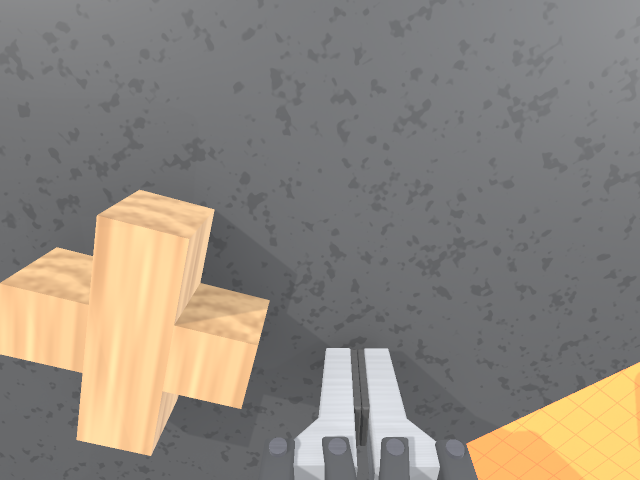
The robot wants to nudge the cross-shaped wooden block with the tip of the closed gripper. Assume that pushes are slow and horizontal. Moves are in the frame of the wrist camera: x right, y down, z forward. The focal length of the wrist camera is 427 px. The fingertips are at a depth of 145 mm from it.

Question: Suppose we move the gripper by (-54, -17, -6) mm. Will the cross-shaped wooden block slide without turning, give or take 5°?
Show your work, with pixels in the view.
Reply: The push goes from (356, 367) to (193, 320).
In the view, it goes mostly left.
The center of mass is at (145, 324). Projected to the push's height, it's at (155, 311).
The push's line passes through the center of mass.
Pushing left, through the center of mass, slides it with almost no turn.
Answer: Yes
